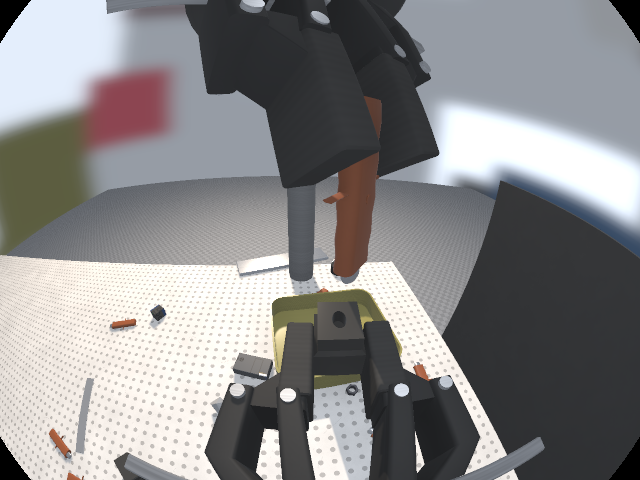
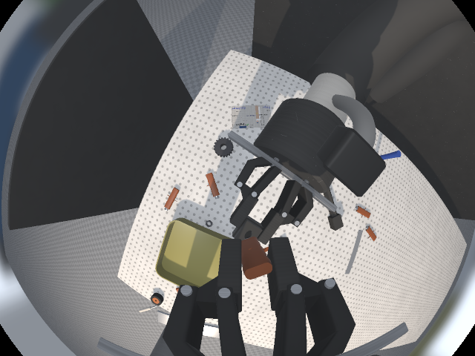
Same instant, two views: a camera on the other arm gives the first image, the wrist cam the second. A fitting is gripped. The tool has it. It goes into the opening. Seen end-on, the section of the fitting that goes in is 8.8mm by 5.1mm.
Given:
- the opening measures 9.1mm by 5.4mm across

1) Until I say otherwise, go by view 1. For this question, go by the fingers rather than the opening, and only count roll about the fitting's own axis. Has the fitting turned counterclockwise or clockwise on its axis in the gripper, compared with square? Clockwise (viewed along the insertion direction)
Counterclockwise

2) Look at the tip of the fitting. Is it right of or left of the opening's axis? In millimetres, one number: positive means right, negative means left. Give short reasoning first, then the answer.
Leading end at (349, 277), opening at (339, 319)
Gap along the axis ≈ 19.5 mm
Pushed straight in, it lands at (345, 319)
Its miss has a component of 6.5 px right
Scale that way ≈ 2.65 px/mm
Offset = 6.5 / 2.65 = 2.5 mm
Answer: 2.5

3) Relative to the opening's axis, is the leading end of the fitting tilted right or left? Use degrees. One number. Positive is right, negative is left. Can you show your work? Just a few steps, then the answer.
Leading end at (349, 277)
30 mm back along its center line: (357, 189)
If it were straight, that would be at (355, 186)
The difference has a component of 1.9 px right
At about 3.7 px/mm, that's 1.9 / 3.7 = 0.5 mm
Its back end leans asin(0.5 / 30) = 1° that way, so its leading end points left
Answer: -1

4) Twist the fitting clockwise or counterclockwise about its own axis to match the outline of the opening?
Counterclockwise

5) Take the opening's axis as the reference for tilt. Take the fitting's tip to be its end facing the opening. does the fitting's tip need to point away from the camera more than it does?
no

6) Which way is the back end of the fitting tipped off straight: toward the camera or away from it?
The back end is tipped toward the camera.

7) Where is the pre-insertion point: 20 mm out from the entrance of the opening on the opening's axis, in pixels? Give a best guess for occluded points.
(342, 276)

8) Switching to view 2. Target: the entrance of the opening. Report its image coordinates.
(248, 234)

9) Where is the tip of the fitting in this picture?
(247, 240)

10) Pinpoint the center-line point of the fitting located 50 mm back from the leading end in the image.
(257, 268)

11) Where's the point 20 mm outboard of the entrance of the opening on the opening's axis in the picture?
(250, 242)

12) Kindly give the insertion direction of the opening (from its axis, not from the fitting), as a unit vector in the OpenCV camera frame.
[-0.01, 0.02, 1.00]

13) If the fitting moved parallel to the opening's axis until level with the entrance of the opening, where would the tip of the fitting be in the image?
(246, 233)
